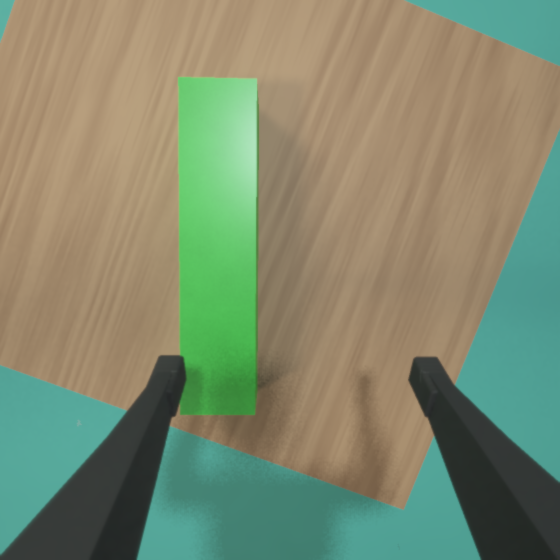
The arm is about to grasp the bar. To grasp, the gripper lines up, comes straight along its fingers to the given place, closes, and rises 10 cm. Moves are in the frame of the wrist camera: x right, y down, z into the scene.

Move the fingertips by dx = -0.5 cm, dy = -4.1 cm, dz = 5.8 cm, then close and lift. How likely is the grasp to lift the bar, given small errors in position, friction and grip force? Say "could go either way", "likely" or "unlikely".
unlikely

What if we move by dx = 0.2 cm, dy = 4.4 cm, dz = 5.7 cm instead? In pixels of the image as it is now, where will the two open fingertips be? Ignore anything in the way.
[218, 429] and [372, 429]

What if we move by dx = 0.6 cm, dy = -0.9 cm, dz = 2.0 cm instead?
[212, 331] and [406, 332]

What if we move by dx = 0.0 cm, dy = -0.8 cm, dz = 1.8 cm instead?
[197, 335] and [393, 336]

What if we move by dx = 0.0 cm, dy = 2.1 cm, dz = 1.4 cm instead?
[195, 415] and [397, 416]

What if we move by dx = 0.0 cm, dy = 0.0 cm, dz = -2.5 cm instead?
[161, 390] and [442, 391]

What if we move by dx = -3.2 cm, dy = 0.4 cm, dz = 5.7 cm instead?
[150, 348] and [305, 349]

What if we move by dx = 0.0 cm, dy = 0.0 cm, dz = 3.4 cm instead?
[205, 348] and [382, 349]

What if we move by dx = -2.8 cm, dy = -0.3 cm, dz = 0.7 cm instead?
[111, 355] and [324, 356]
